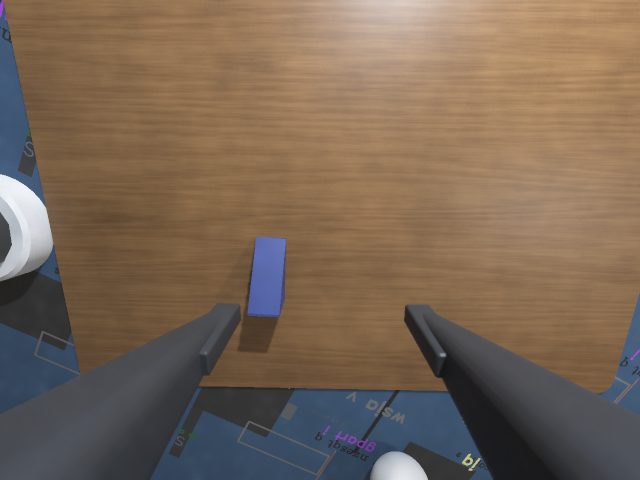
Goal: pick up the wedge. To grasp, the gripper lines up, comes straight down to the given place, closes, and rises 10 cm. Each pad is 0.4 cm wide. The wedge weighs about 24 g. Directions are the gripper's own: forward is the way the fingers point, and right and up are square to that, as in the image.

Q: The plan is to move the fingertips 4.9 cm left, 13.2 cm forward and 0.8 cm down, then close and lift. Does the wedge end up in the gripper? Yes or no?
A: No
